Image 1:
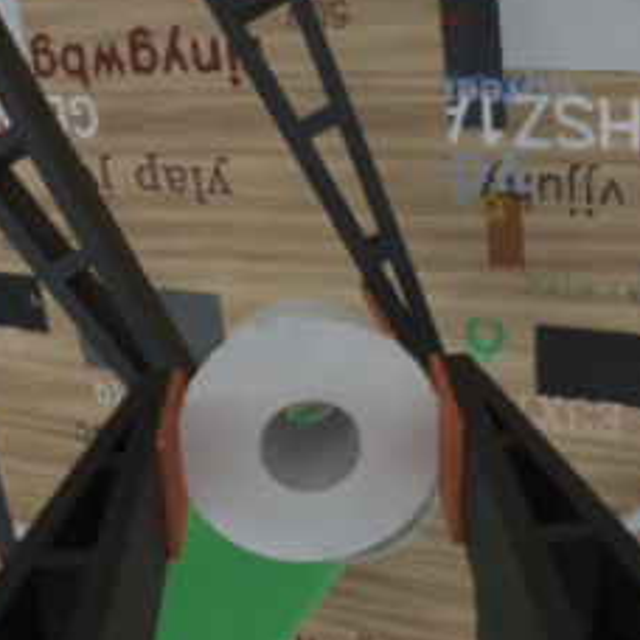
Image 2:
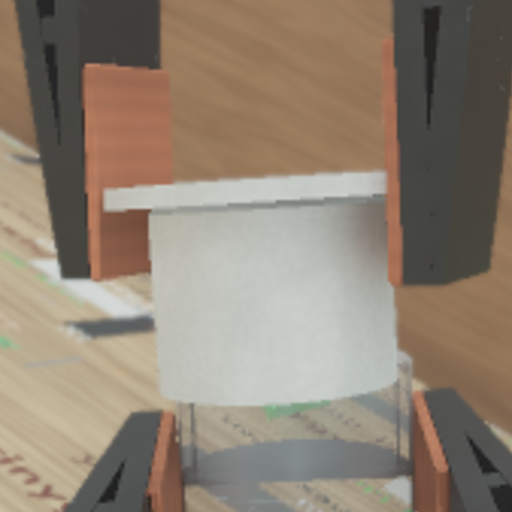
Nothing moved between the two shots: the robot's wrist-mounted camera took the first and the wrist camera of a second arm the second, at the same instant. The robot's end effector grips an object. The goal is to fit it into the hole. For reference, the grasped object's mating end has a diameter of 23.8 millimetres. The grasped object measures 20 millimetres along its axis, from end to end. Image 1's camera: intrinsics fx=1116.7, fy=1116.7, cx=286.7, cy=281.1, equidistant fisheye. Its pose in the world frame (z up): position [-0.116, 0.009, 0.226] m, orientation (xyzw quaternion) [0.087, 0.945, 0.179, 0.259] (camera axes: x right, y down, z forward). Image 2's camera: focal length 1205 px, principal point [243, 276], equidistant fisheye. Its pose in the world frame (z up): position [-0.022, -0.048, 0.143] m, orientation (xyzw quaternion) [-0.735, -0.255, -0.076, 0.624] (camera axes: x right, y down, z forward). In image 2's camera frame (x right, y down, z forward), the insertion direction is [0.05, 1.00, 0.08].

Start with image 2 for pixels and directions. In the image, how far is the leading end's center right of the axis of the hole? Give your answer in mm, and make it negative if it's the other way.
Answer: -1.6
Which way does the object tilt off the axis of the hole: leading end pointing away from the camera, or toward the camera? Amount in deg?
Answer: 1 deg toward
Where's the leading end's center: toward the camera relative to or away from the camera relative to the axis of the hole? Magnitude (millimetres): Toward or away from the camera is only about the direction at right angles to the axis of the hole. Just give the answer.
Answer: 17.4 mm toward
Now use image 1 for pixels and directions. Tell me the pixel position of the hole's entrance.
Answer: [352, 483]
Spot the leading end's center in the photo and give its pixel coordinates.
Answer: [301, 381]
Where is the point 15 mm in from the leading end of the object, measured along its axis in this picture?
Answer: [308, 428]
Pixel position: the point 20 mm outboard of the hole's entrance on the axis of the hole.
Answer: [363, 557]
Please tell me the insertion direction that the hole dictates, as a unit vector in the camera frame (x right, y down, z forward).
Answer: [-0.02, -0.30, 0.95]
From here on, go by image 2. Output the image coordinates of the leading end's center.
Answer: [278, 383]
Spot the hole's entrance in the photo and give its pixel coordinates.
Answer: [292, 360]
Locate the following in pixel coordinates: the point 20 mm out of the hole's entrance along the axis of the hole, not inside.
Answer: [285, 185]
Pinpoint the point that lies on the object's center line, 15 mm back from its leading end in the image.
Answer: [269, 233]
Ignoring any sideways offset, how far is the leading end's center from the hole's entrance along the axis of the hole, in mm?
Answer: 0.4 mm
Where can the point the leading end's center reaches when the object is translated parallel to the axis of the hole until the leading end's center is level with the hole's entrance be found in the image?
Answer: [279, 387]
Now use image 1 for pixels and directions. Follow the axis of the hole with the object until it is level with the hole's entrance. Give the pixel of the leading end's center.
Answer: [301, 380]
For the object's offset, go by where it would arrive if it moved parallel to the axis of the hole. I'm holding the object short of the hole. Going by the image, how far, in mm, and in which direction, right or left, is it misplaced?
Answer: 5.2 mm, left
